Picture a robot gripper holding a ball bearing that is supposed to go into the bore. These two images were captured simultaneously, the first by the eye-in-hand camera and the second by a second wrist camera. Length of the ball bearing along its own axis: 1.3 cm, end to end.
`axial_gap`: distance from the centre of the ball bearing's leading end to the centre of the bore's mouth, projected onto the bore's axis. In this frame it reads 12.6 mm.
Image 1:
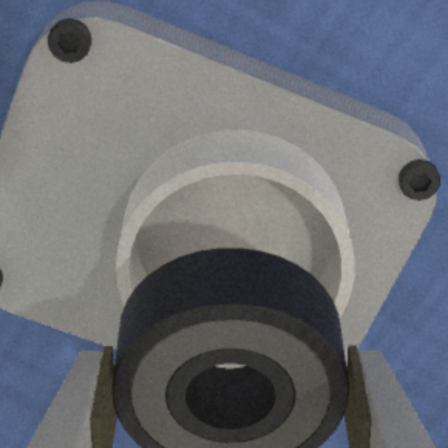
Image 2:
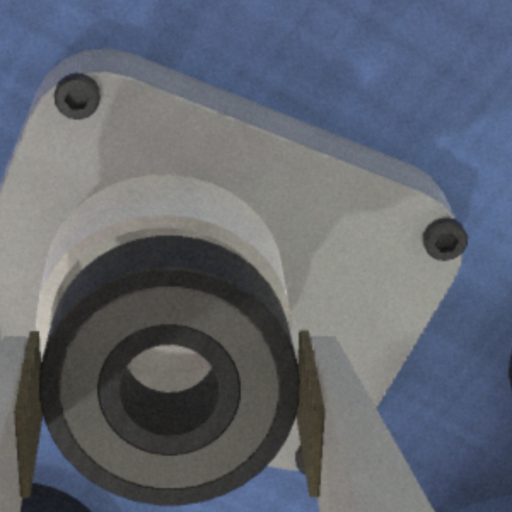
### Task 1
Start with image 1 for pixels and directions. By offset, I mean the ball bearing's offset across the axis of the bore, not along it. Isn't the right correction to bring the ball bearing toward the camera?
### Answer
Yes
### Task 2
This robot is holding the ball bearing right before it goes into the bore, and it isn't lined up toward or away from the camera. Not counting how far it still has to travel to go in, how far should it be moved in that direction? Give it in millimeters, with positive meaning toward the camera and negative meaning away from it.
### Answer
+4.4 mm
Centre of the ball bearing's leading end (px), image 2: (169, 350)
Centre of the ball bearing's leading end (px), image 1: (229, 336)
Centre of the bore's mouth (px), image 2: (163, 328)
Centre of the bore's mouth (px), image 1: (235, 272)
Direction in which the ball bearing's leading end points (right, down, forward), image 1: [0.00, -0.57, 0.82]
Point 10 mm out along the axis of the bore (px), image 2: (163, 366)
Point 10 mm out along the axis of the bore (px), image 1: (235, 303)
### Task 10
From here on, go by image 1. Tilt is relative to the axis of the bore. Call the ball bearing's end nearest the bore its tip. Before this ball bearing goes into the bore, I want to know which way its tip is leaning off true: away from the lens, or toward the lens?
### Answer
Toward the lens
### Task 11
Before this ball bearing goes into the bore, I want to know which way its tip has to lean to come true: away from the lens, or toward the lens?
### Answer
Away from the lens
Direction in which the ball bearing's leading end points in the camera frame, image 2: [0.02, -0.28, 0.96]
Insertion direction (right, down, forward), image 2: [0.01, -0.43, 0.90]
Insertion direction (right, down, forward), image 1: [0.01, -0.43, 0.90]
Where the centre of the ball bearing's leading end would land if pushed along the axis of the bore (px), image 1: (229, 296)
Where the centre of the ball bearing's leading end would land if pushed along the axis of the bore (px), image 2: (169, 303)
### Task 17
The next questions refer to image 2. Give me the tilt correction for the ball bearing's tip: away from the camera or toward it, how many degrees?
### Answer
Toward the camera, 9°
